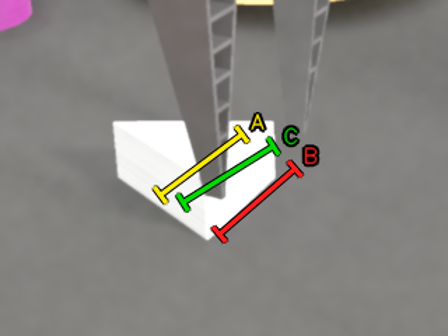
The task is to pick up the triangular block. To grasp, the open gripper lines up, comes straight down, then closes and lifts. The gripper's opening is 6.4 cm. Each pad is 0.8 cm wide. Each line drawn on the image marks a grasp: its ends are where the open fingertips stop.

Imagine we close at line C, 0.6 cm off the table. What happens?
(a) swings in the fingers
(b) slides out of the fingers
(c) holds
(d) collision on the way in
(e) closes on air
d
